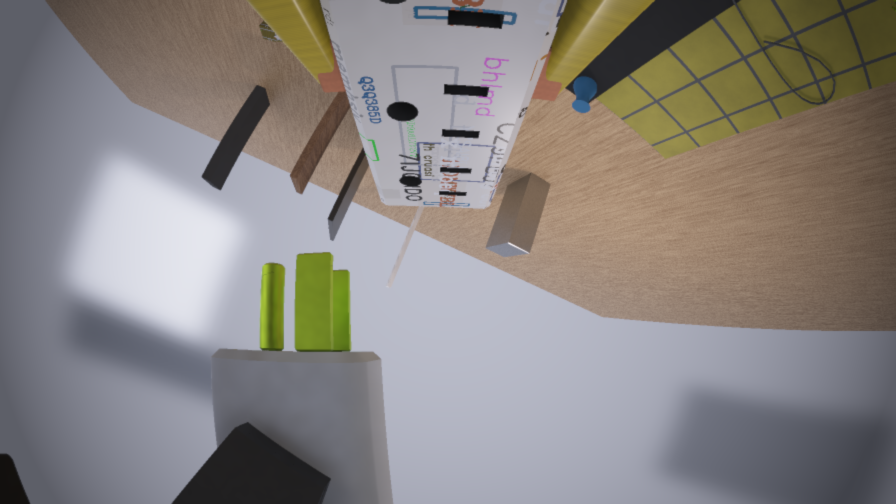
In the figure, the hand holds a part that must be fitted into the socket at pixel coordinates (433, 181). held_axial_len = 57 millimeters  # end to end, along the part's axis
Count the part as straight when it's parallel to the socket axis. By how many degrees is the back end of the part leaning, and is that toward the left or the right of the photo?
5°, toward the right.

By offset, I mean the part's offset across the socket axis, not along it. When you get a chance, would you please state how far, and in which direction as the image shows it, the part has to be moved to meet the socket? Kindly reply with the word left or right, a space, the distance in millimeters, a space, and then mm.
right 27 mm

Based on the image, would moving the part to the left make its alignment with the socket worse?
Yes

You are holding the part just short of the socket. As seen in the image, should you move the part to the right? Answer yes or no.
Yes

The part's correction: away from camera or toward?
Away from the camera.

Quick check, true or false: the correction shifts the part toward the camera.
False
